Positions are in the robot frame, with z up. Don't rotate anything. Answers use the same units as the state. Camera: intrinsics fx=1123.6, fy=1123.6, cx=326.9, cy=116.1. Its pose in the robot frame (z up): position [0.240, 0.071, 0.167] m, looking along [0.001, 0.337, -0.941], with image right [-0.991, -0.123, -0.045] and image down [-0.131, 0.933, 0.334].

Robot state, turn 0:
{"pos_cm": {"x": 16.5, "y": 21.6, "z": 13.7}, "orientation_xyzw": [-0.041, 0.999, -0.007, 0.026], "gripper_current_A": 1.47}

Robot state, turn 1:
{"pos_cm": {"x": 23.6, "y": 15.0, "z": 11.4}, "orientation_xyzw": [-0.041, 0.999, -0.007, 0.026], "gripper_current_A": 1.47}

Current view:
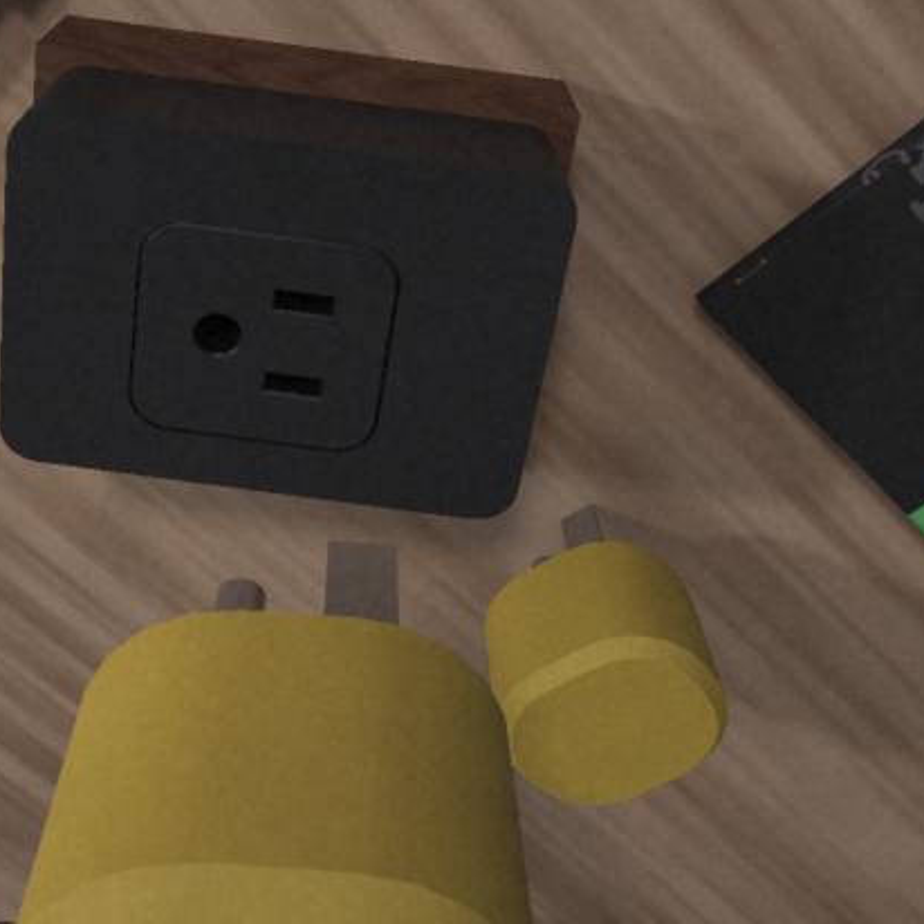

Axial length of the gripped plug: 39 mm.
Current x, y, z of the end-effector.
{"x": 23.6, "y": 15.0, "z": 11.4}
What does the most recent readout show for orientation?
[-0.041, 0.999, -0.007, 0.026]
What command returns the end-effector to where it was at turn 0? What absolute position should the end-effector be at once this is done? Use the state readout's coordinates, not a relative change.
{"x": 16.5, "y": 21.6, "z": 13.7}
